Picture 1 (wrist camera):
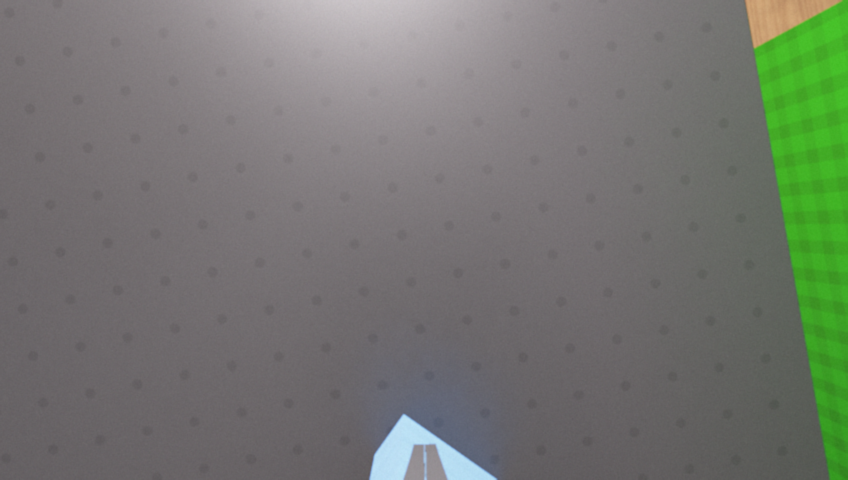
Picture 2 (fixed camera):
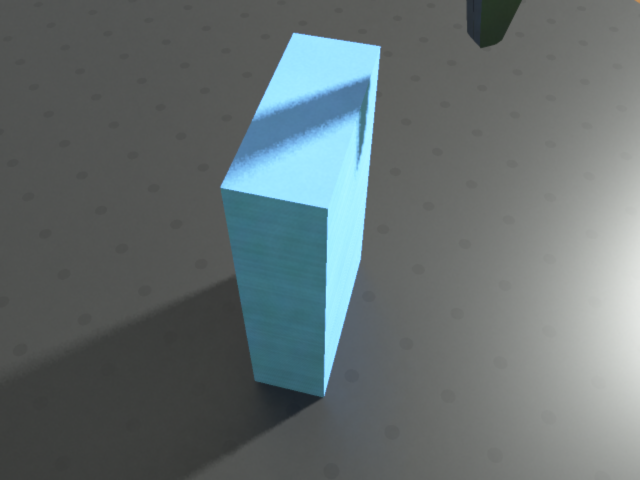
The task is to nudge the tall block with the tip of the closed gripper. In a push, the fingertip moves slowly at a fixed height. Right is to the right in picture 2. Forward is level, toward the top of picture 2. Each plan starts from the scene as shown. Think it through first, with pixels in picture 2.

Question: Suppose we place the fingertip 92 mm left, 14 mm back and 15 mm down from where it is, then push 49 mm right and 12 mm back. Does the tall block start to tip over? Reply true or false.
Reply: Center of mass: [310, 233]
Path: [132, 121] to [316, 155]
The push is 81 mm up, and the edge of the base is 12 mm past the center of mass.
Tipping takes table friction over about 0.1, and most tables have more.
Answer: true

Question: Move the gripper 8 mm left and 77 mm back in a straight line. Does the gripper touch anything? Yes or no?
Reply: Path of the gripper's tip: [483, 41] to [505, 291]
Height above the table: 96 mm to 96 mm
Nothing is in the way.
Answer: No

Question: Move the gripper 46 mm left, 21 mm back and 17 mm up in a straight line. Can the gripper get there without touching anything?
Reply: Path of the gripper's tip: [483, 41] to [302, 31]
Height above the table: 96 mm to 113 mm
Nothing is in the way.
Answer: Yes.
